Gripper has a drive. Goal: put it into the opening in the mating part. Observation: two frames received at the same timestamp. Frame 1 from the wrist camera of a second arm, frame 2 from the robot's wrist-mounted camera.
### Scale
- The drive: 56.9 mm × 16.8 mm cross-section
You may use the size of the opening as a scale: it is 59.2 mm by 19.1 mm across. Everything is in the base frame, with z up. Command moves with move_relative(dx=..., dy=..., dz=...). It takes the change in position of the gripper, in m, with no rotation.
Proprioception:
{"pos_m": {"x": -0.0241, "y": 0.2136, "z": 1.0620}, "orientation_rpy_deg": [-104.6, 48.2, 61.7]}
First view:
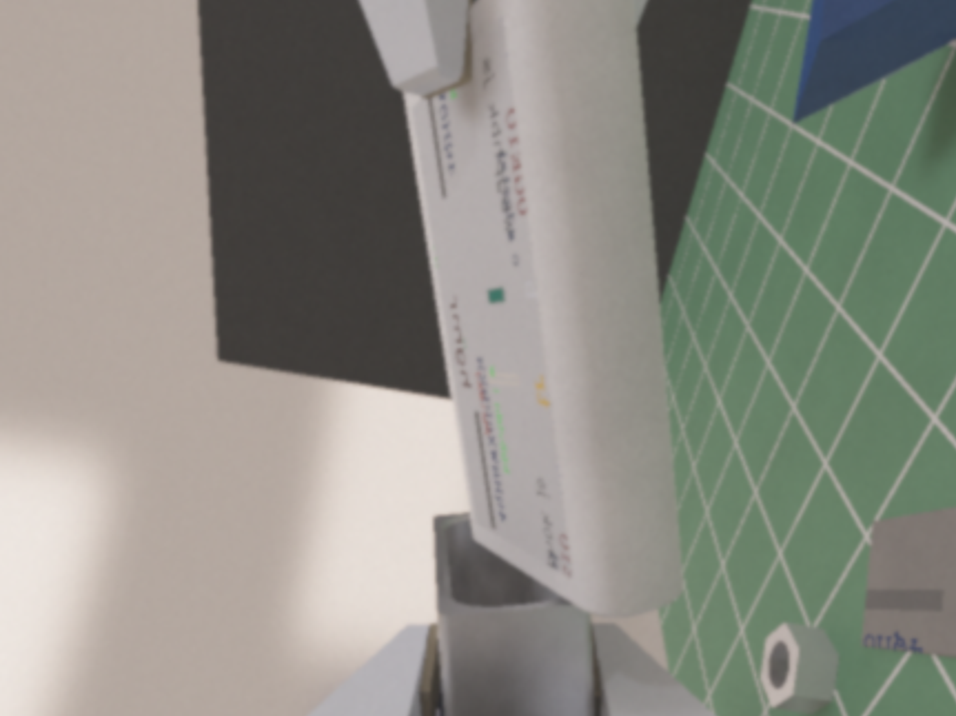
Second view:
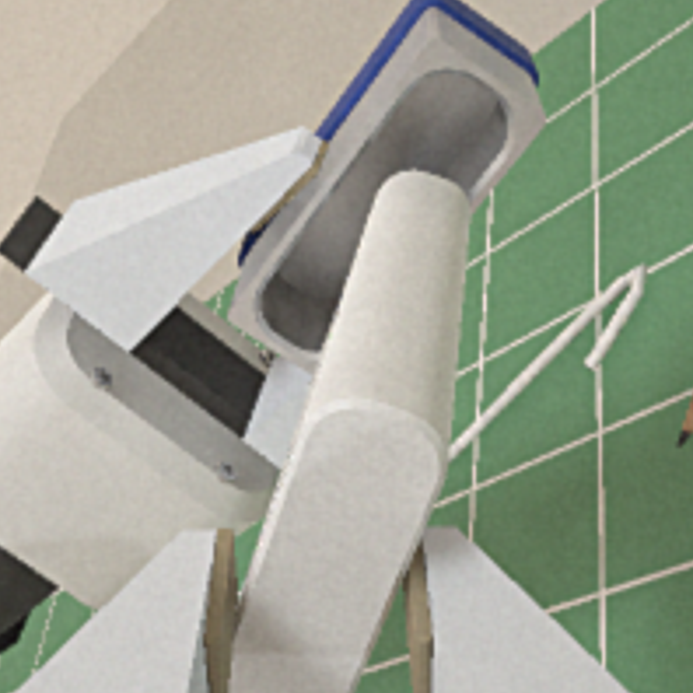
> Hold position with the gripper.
move_relative(dx=0.0000, dy=0.0000, dz=0.0000)
